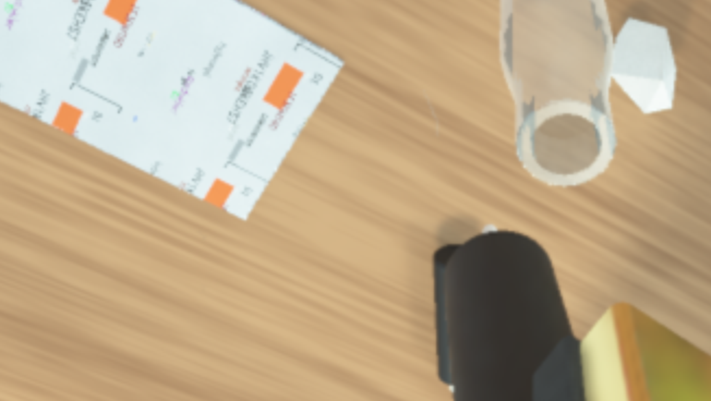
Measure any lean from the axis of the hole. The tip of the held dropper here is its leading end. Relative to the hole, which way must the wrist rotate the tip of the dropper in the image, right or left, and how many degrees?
Right, 6 degrees
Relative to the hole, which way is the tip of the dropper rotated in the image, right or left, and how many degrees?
Left, 6 degrees
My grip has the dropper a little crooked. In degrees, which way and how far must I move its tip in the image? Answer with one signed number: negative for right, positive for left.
-6°
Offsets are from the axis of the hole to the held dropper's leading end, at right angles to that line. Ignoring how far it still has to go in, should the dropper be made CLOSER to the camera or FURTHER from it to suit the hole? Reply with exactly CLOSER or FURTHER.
FURTHER
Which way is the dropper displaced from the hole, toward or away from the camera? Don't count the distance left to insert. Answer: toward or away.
toward
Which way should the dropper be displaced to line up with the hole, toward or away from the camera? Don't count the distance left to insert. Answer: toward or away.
away
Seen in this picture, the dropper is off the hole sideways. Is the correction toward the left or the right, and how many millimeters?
Toward the right, 14.4 mm
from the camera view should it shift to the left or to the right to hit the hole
to the right
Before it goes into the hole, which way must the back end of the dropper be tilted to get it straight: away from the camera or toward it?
The back end must be tilted 9° away from the camera.
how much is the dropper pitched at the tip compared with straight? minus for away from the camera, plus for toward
-9°
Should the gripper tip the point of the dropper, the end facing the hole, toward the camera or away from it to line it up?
Toward the camera
